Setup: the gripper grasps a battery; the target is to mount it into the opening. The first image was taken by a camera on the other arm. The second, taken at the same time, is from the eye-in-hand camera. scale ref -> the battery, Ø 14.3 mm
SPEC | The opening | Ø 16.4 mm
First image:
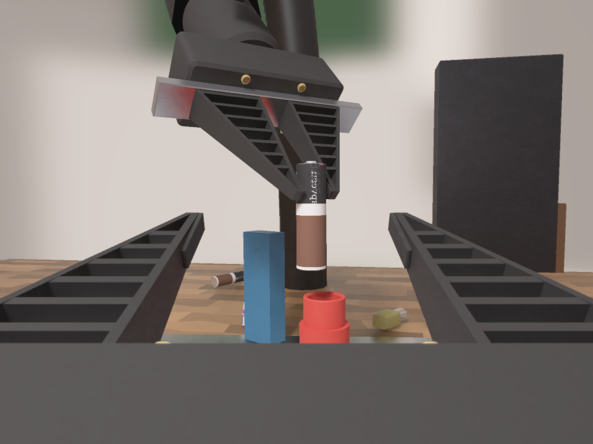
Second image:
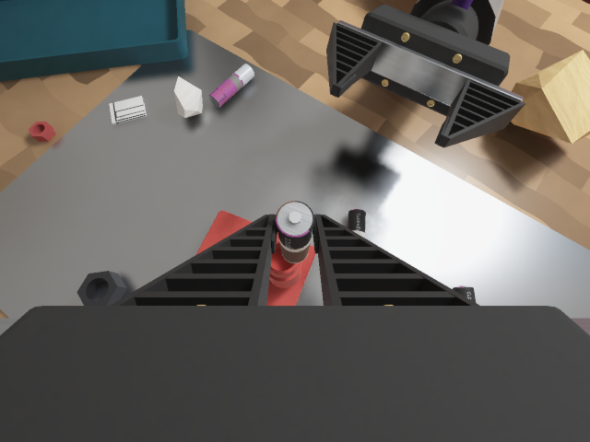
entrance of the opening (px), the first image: (324, 295)
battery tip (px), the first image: (311, 268)
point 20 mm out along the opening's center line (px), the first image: (324, 255)
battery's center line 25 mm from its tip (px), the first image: (311, 216)
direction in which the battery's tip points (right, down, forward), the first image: [0.01, 1.00, 0.07]
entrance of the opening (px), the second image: (281, 256)
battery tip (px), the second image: (294, 250)
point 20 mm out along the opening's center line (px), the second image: (279, 247)
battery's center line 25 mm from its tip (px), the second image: (294, 237)
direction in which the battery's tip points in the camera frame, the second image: [0.00, 0.33, 0.95]
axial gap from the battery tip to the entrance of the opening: 15 mm
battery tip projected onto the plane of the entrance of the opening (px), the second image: (294, 256)
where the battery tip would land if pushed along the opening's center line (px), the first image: (311, 298)
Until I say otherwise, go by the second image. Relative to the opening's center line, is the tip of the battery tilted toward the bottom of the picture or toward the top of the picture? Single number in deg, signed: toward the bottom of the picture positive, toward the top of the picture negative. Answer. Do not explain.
0
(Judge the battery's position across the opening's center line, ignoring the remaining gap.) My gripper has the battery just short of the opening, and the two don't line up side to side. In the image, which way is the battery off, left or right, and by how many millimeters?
Right, 8 mm
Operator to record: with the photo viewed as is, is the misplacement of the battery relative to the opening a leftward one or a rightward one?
Rightward
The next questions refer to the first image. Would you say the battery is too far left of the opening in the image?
Yes
